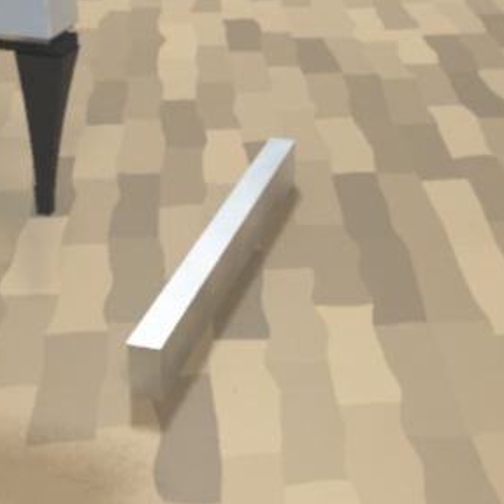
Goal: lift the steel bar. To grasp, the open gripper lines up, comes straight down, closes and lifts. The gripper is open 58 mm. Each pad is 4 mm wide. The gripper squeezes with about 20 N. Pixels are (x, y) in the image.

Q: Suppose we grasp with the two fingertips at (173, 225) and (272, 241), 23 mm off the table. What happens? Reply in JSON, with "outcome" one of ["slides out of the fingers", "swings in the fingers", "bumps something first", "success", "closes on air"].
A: {"outcome": "success"}
